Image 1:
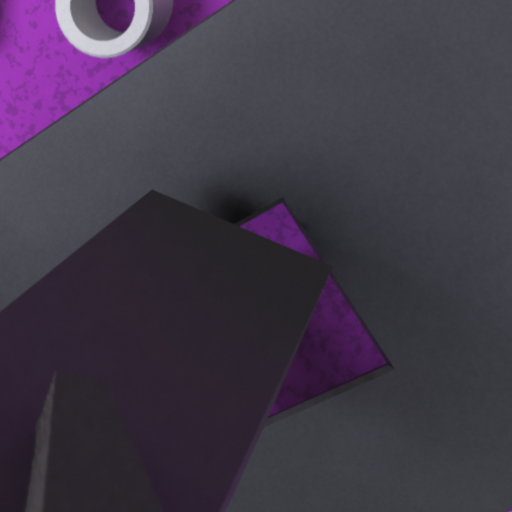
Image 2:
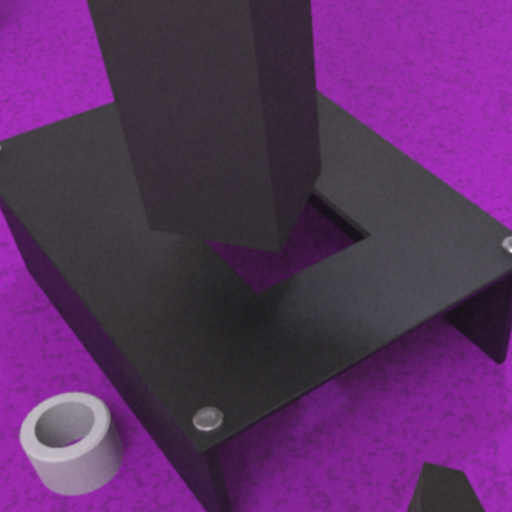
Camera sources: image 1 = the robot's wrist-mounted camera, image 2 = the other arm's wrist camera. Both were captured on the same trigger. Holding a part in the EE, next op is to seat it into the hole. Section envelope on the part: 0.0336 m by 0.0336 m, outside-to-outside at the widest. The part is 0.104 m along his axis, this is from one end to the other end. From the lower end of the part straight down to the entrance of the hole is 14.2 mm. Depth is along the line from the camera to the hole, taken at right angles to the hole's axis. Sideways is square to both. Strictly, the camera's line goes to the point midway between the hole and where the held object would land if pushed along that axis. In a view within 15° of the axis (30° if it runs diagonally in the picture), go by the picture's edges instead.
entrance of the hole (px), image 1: [253, 326]
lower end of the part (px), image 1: [208, 308]
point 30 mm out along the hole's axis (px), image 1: [216, 393]
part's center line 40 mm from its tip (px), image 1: [137, 405]
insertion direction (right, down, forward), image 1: [0.39, -0.23, 0.89]
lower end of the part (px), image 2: [239, 199]
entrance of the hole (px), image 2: [276, 227]
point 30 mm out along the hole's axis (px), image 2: [265, 132]
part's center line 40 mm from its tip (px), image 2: [215, 53]
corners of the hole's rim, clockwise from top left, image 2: [186, 220], [293, 173], [367, 234], [256, 290]
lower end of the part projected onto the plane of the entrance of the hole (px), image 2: [245, 241]
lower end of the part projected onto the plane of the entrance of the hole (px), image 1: [225, 282]
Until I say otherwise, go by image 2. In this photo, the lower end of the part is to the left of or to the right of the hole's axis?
left
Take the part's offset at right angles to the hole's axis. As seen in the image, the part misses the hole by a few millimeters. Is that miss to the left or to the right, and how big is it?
To the left, 8.7 mm
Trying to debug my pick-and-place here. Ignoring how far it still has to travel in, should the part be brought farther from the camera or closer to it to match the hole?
Farther
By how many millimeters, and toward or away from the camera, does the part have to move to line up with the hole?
4.5 mm away from the camera.
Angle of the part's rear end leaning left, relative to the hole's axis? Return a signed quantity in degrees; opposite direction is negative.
+0.3
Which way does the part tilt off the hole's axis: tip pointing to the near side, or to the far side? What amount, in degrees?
far side, 0.7°
